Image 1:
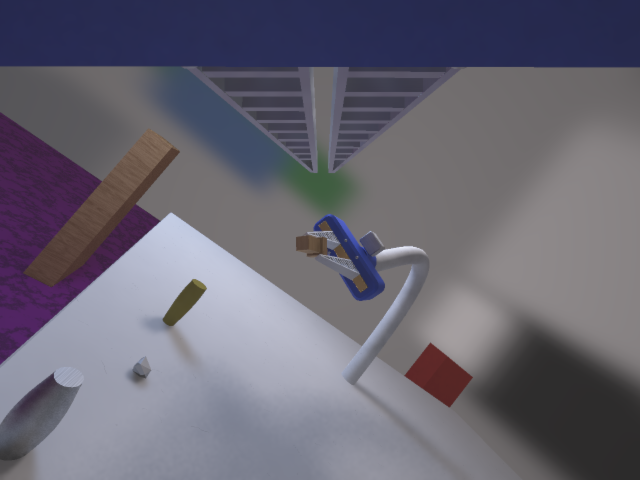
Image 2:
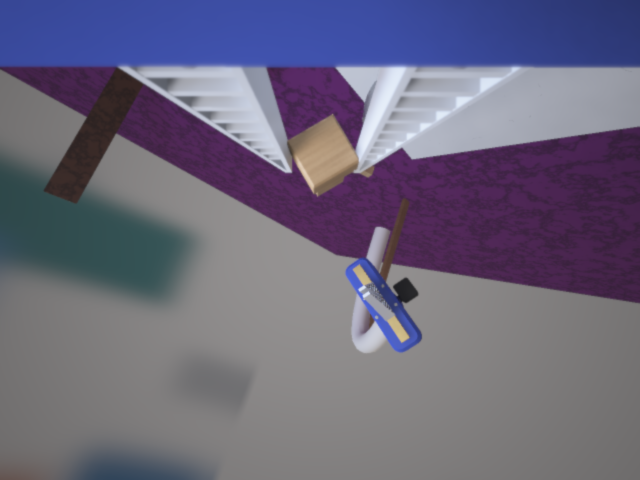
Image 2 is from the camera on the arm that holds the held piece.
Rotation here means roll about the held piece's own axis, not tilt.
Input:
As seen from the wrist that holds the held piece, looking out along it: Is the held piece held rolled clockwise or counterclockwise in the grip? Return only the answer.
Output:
counterclockwise
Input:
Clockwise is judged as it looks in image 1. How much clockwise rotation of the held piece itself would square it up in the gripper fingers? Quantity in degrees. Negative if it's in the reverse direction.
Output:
-31
